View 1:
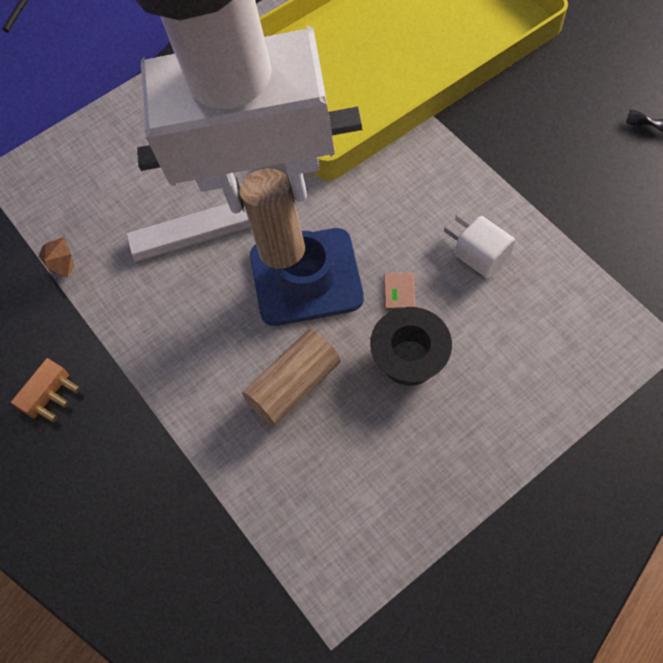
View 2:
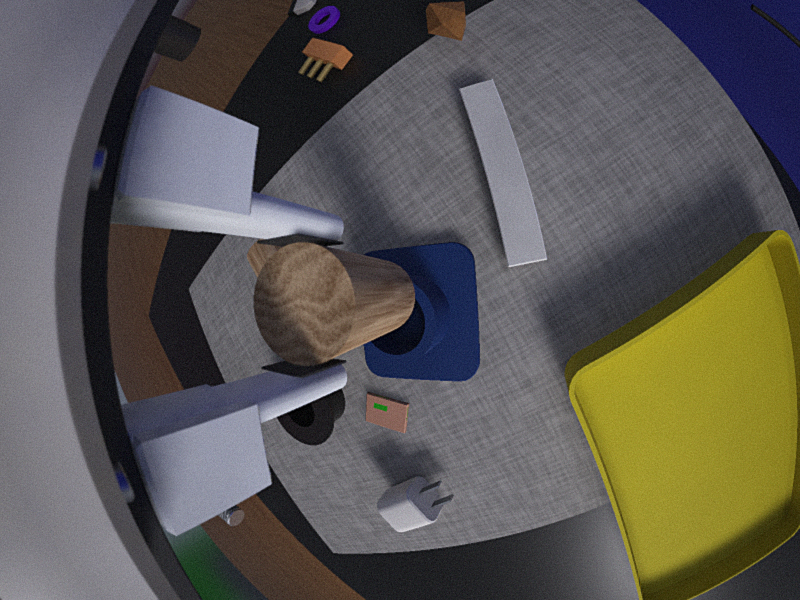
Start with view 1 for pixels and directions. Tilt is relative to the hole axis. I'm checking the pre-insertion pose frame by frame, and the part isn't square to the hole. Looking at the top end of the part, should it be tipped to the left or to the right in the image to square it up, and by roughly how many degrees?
To the right, about 3.3°

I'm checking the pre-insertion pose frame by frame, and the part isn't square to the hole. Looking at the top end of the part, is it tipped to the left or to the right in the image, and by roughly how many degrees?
To the left, about 3.3°

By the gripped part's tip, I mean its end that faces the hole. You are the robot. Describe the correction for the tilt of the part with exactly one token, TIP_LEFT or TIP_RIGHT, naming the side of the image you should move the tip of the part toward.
TIP_LEFT

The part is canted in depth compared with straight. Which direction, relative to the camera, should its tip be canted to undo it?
Away from the camera

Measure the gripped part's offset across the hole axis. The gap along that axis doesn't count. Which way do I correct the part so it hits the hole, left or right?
right

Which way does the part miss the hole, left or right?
left

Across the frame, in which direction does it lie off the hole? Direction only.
left
